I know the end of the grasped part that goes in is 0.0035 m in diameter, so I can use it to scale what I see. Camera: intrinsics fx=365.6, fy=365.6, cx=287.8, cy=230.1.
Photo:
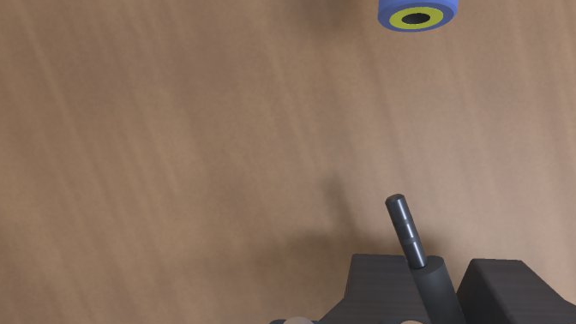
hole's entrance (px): (415, 18)
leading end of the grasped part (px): (393, 196)
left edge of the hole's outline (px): (401, 19)
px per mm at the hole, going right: 7.0
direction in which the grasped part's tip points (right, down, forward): [-0.40, -0.90, -0.19]
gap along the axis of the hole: 27.1 mm
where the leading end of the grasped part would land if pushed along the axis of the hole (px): (408, 31)

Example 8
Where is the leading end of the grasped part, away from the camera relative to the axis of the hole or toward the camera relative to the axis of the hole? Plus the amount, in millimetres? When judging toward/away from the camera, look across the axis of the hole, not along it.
away, 4.7 mm

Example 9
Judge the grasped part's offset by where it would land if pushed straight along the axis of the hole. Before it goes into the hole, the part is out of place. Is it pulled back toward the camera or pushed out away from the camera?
Pushed out

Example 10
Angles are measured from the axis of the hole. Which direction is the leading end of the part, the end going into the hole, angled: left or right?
left

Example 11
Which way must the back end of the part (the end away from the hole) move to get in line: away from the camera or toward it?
Toward it

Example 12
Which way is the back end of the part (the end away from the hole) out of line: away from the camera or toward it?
Away from the camera
